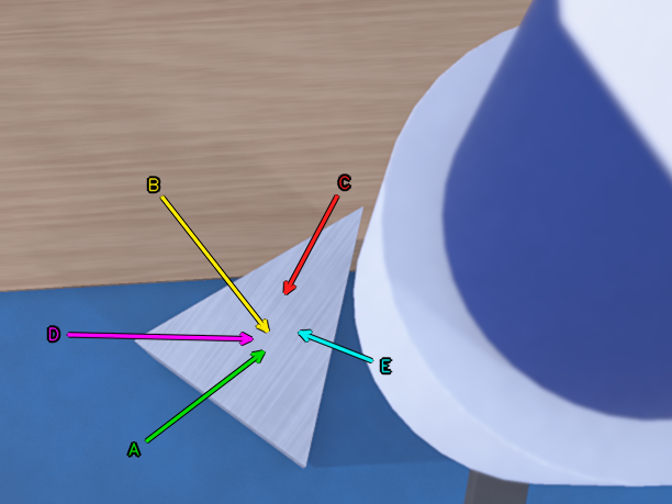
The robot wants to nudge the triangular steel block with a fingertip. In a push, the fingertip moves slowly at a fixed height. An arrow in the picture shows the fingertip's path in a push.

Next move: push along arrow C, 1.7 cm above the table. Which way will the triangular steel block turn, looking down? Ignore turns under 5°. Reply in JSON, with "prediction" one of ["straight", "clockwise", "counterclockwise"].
{"prediction": "clockwise"}
